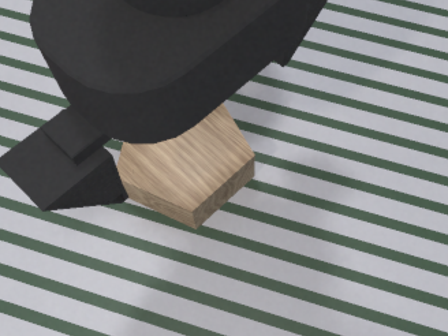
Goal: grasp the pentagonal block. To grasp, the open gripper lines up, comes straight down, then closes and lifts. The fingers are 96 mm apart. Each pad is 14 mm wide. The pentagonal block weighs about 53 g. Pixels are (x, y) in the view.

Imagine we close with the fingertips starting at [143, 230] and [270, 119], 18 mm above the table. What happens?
It's held firmly, and lifts cleanly.
